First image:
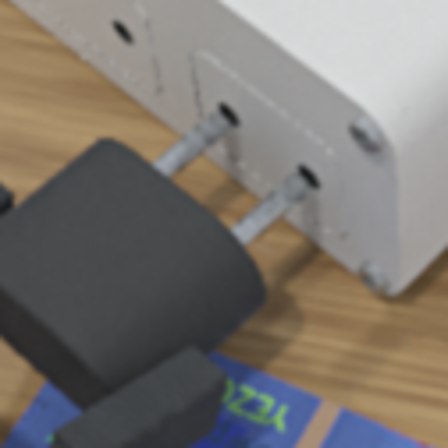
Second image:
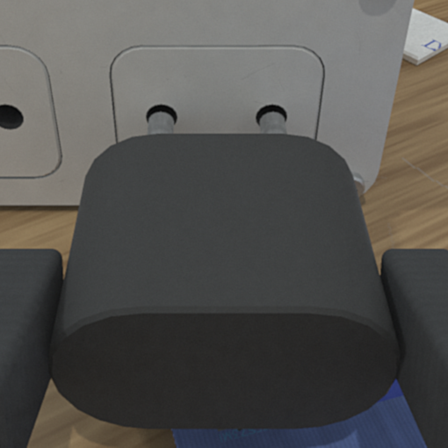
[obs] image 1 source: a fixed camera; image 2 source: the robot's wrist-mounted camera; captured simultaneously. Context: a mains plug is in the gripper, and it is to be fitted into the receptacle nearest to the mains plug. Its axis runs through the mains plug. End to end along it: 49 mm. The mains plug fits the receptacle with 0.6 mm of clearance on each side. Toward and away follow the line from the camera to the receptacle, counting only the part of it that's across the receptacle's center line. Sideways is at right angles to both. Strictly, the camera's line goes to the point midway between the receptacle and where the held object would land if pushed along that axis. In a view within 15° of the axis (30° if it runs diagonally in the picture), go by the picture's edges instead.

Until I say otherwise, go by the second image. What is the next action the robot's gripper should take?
It's lined up and straight, so guide it straight in.
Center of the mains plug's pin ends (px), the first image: (263, 149)
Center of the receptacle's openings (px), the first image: (268, 145)
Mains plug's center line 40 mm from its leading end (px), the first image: (81, 307)
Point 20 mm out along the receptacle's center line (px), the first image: (181, 221)
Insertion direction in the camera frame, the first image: [0.64, -0.56, 0.53]
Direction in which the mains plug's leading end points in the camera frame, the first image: [0.64, -0.56, 0.53]
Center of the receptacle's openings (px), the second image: (216, 117)
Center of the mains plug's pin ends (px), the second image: (216, 120)
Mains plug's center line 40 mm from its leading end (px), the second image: (222, 311)
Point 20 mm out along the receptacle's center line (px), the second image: (218, 196)
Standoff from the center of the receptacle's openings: 1.3 mm
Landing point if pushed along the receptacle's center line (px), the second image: (216, 116)
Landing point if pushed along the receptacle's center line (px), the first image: (268, 145)
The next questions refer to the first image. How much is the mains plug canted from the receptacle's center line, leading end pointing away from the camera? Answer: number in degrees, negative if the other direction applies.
0
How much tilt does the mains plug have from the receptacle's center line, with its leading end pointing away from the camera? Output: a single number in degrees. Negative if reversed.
0
